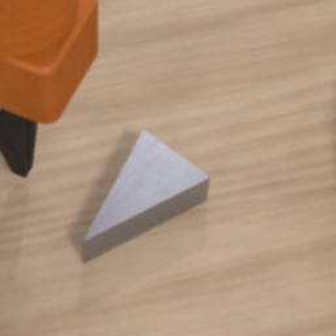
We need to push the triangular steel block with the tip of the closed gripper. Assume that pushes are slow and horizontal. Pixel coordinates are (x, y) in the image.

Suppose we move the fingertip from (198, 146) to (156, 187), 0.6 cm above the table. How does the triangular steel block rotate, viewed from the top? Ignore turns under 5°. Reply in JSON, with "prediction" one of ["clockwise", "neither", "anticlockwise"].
{"prediction": "neither"}
